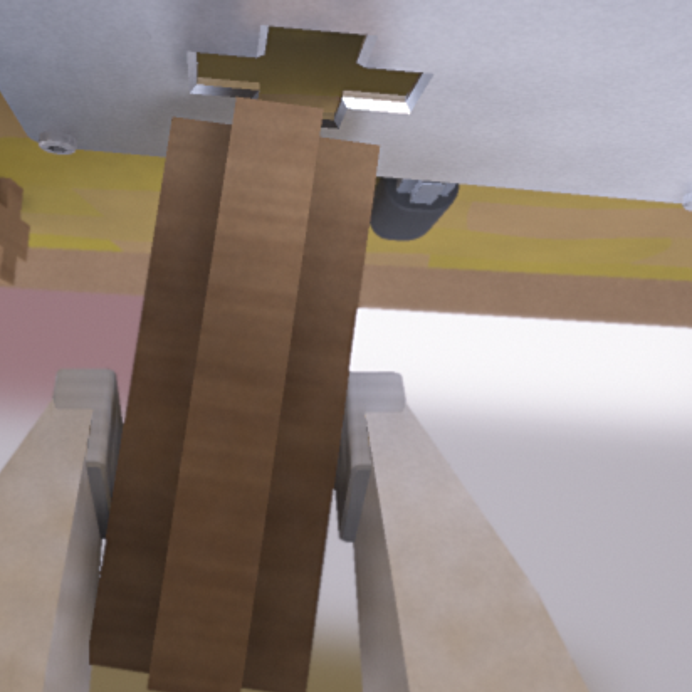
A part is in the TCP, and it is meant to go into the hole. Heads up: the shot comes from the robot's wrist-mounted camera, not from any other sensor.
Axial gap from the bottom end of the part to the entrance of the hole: 6 mm
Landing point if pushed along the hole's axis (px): (277, 106)
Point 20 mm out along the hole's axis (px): (292, 225)
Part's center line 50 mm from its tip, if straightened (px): (244, 479)

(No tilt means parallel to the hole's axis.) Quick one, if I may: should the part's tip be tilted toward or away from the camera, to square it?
Toward

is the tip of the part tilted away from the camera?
yes
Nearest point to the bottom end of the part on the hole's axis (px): (301, 127)

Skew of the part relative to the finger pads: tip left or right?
Right
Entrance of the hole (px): (304, 84)

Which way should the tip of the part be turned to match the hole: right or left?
Left

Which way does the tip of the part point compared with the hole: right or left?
Right

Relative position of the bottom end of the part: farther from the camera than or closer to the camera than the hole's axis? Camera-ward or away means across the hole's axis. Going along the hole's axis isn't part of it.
Farther

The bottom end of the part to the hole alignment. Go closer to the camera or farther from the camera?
Closer
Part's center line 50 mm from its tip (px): (225, 477)
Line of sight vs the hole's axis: 68 deg
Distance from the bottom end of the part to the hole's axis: 10 mm
